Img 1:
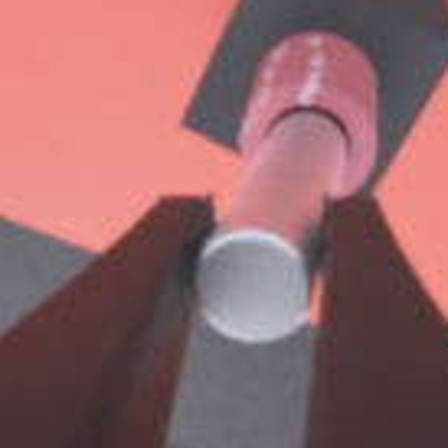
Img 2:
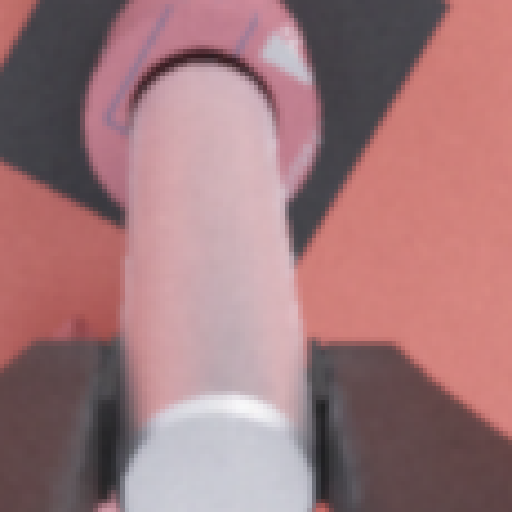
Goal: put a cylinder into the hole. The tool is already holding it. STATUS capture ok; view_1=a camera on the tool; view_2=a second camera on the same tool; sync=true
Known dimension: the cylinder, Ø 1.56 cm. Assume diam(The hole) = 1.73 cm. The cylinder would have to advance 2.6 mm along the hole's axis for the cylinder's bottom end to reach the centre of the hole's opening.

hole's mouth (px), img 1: [307, 145]
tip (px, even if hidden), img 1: [306, 151]
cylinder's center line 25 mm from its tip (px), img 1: [291, 188]
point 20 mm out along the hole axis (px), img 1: [300, 191]
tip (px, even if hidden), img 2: [202, 128]
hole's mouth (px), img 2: [202, 123]
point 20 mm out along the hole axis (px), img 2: [200, 166]
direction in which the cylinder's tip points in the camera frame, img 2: [-0.05, -0.35, 0.94]
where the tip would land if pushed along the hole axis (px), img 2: [202, 122]
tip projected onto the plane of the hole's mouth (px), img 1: [307, 145]
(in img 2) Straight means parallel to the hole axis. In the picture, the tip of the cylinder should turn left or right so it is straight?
right
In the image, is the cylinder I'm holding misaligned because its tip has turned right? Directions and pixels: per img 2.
No
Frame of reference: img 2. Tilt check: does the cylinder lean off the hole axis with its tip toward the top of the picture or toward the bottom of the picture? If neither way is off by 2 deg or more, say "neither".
up
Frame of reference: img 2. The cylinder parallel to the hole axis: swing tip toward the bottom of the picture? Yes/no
yes
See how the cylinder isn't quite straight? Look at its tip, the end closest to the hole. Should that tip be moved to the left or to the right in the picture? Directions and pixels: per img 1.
Left
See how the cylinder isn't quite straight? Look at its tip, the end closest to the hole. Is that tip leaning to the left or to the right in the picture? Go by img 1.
Right
